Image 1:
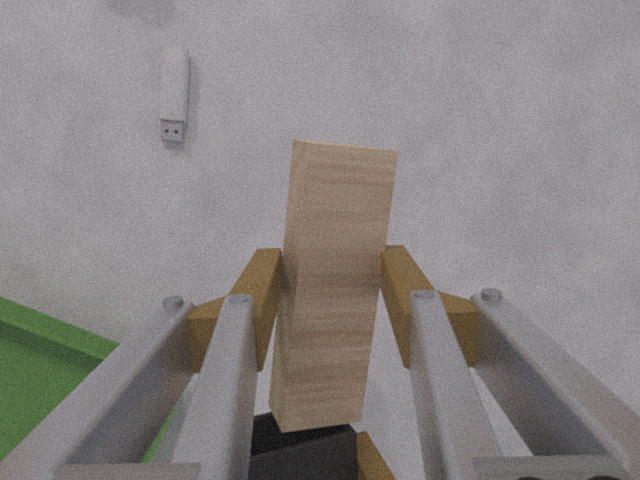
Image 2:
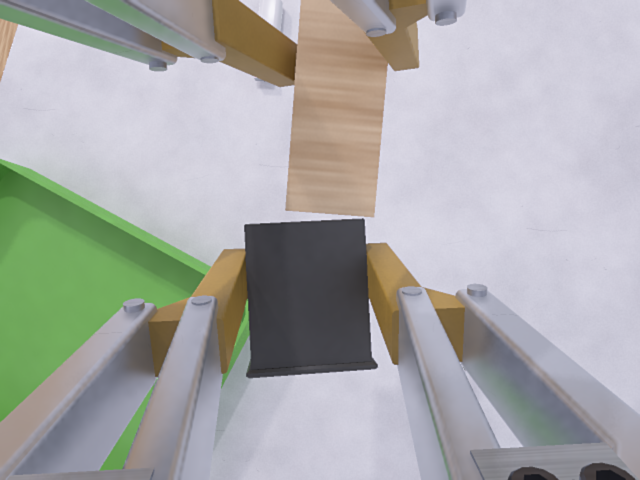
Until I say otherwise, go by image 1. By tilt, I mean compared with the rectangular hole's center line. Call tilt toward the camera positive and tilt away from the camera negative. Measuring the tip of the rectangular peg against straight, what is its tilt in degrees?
-3°
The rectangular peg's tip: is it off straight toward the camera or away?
Away, by 3°.
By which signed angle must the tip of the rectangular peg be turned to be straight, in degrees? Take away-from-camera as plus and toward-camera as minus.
-3°
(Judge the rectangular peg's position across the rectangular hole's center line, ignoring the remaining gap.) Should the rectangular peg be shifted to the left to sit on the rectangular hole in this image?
Yes
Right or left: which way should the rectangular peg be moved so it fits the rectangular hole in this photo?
left
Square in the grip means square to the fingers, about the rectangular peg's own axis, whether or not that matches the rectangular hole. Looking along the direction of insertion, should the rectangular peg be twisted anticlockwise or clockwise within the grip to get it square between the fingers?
clockwise
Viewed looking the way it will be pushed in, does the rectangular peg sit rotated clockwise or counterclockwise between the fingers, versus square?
counterclockwise
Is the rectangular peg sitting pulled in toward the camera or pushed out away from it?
Pushed out away from the camera, 2.5 mm.
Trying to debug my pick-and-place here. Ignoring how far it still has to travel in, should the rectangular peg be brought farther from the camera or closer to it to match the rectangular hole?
Closer
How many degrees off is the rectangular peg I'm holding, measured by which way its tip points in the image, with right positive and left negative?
-8°
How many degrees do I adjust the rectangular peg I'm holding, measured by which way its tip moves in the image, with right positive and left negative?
8°
